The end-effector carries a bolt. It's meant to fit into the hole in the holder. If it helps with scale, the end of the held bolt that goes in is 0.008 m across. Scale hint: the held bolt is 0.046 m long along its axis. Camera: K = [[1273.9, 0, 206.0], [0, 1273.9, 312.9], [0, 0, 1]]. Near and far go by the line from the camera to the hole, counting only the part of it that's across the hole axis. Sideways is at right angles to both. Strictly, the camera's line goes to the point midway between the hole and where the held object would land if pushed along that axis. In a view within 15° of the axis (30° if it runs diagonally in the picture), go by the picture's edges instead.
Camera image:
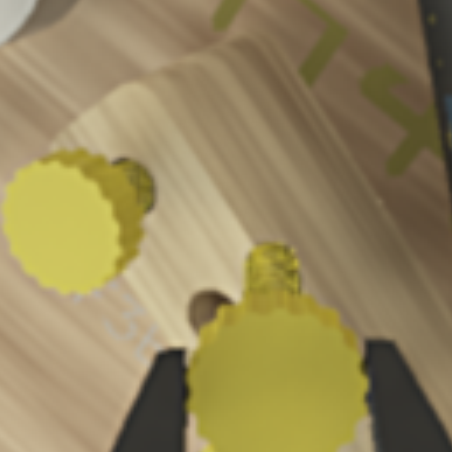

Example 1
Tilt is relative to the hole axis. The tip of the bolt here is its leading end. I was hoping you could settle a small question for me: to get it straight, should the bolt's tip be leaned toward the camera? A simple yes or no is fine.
Yes
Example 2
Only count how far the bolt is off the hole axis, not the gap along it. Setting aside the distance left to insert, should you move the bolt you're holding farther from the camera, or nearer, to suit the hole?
Farther
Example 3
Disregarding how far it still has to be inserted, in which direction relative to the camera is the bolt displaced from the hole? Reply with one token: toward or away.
toward
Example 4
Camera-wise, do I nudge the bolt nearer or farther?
farther
